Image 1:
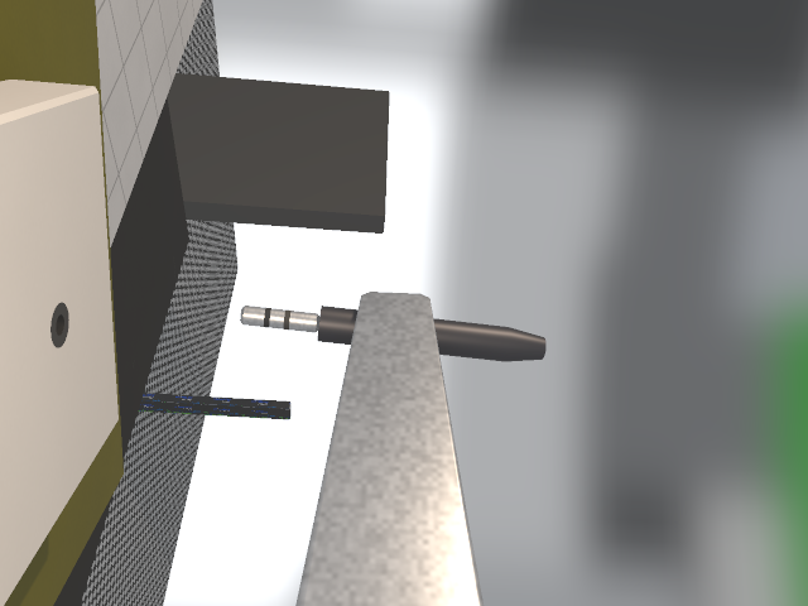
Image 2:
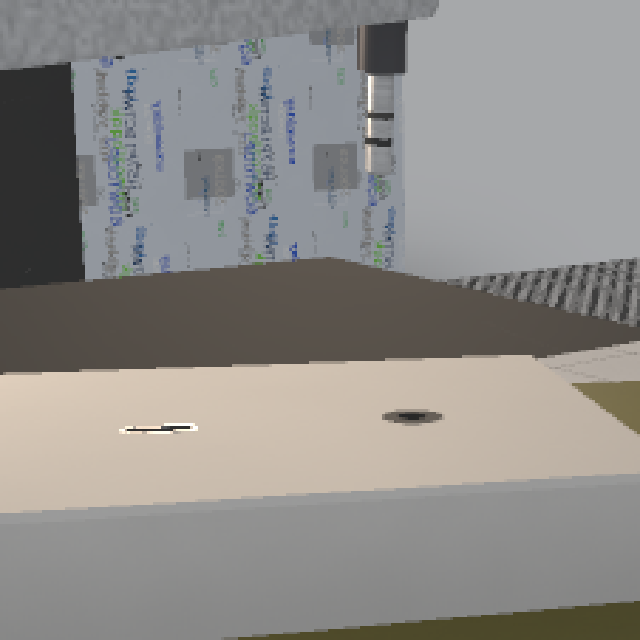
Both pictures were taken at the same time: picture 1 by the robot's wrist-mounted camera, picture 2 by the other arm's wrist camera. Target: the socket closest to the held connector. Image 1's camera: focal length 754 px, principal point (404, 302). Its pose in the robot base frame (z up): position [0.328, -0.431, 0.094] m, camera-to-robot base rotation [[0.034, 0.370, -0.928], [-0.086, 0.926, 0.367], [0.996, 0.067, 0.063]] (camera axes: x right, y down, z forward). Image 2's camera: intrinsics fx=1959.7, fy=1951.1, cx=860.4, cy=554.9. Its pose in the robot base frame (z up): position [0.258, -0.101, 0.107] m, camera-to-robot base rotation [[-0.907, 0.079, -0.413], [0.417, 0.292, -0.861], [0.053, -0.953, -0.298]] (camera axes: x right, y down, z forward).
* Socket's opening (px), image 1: (60, 325)
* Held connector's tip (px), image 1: (241, 314)
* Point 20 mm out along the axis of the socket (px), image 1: (171, 332)
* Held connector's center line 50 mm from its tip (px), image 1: (511, 344)
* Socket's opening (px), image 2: (412, 416)
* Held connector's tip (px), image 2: (378, 174)
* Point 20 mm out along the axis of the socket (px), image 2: (410, 276)
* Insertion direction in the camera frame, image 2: [-0.05, 0.95, 0.30]
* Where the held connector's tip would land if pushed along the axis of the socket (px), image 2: (383, 408)
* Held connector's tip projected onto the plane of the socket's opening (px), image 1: (50, 302)
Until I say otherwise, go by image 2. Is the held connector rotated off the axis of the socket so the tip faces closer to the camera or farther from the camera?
Farther
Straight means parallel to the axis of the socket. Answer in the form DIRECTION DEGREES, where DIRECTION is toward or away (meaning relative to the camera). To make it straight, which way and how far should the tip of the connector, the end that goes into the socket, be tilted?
toward 3
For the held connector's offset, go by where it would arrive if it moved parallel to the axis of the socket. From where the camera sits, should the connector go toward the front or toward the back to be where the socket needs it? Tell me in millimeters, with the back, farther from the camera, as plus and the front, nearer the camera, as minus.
-5 mm
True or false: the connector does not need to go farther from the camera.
True
